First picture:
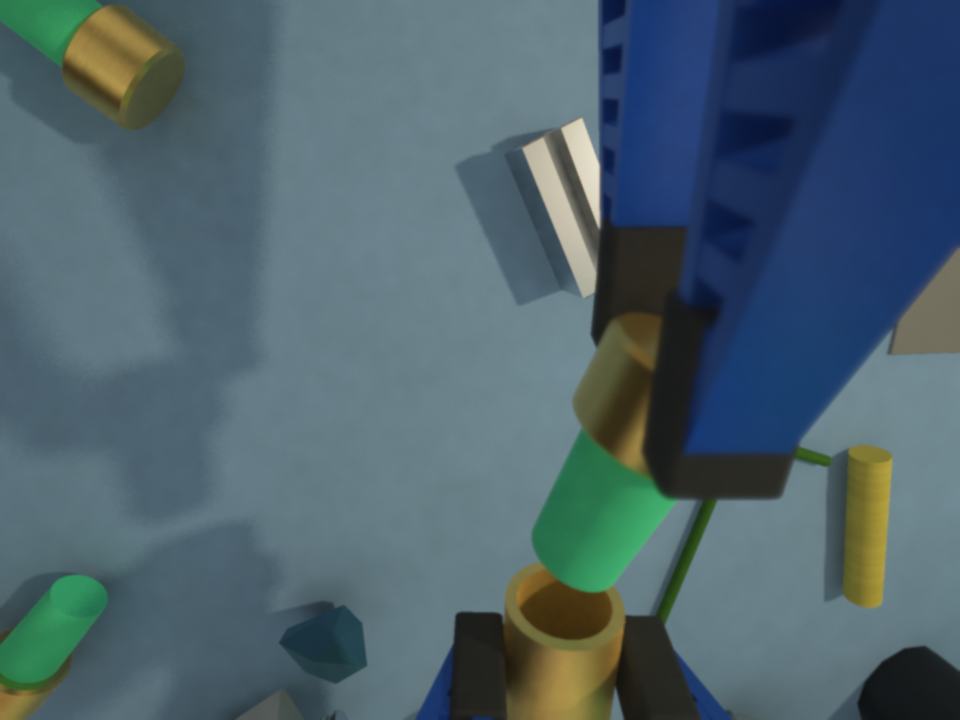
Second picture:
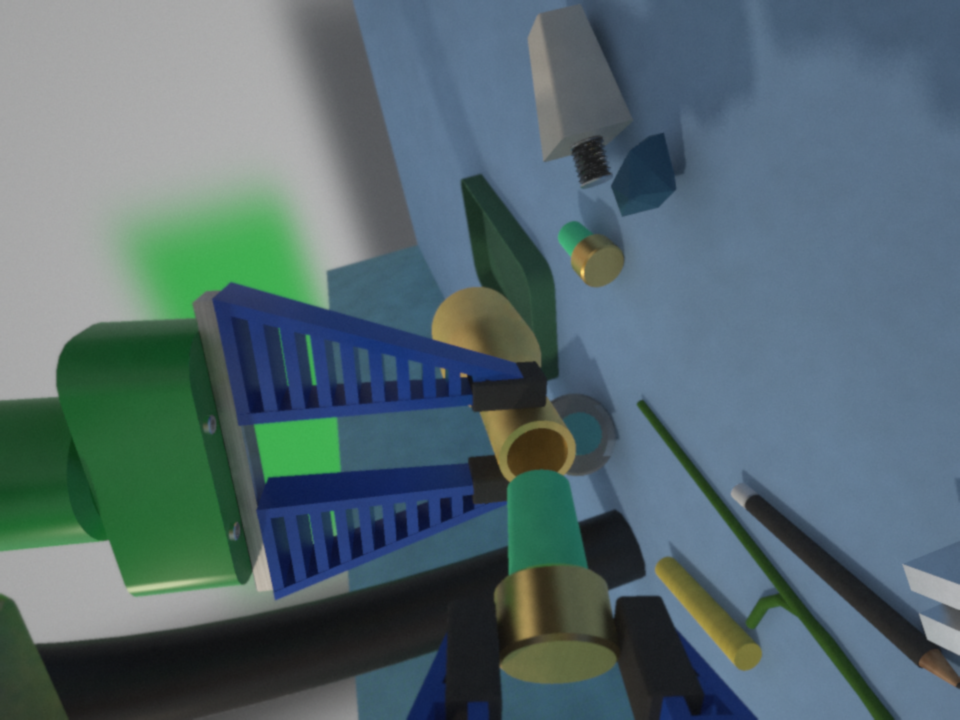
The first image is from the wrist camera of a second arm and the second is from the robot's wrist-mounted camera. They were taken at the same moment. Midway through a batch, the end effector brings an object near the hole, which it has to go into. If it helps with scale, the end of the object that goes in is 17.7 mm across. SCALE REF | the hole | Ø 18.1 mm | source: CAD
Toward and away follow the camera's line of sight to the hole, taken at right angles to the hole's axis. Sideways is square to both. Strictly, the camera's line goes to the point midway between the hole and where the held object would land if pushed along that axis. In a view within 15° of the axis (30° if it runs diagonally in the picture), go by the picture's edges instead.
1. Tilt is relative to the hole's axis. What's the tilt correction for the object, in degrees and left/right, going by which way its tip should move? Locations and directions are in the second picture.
15° left
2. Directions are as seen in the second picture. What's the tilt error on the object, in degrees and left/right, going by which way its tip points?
15° right
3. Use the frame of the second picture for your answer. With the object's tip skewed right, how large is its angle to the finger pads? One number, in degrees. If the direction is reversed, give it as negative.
+1
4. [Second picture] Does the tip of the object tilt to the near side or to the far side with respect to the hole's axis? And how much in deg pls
Near side, 13°
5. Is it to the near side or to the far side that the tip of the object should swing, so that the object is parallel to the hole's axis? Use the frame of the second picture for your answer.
Far side
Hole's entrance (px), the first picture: [564, 601]
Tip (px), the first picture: [574, 550]
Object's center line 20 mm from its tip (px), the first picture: [626, 466]
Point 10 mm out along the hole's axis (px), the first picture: [568, 558]
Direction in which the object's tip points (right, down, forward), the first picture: [-0.33, 0.83, 0.45]
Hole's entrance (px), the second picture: [537, 455]
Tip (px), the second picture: [538, 489]
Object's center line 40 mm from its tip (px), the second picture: [557, 655]
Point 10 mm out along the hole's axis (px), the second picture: [547, 476]
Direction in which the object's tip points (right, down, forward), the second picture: [-0.01, -0.66, 0.75]
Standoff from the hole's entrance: 14.8 mm
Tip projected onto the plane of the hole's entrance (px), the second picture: [524, 457]
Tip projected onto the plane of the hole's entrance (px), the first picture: [568, 617]
